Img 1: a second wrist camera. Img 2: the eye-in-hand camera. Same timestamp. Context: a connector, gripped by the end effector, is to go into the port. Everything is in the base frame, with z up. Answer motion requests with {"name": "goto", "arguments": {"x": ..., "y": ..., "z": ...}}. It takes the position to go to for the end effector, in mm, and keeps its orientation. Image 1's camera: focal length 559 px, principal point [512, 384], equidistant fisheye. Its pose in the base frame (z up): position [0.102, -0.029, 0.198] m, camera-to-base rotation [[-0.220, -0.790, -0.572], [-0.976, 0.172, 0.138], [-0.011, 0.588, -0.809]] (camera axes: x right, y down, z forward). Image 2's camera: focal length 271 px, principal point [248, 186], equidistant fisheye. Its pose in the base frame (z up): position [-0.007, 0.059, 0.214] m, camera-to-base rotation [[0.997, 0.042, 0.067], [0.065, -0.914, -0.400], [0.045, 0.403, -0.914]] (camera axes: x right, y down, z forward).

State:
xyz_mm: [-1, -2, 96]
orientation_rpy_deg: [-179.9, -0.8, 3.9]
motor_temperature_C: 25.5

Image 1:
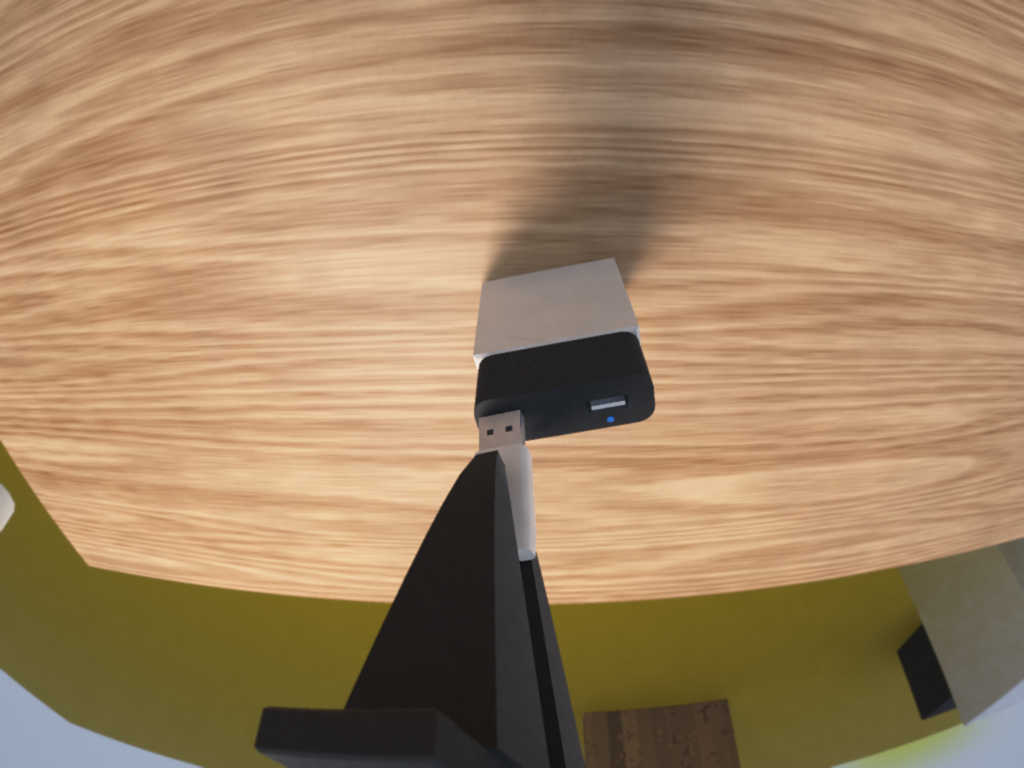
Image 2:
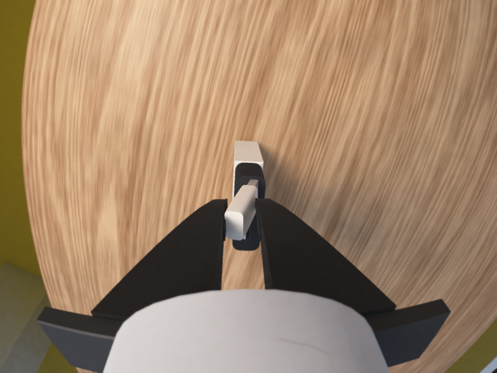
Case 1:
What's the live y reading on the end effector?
-2
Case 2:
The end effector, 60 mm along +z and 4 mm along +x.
{"name": "goto", "arguments": {"x": 3, "y": -2, "z": 156}}
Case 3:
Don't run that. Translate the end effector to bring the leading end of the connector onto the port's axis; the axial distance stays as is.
{"name": "goto", "arguments": {"x": -4, "y": -32, "z": 96}}
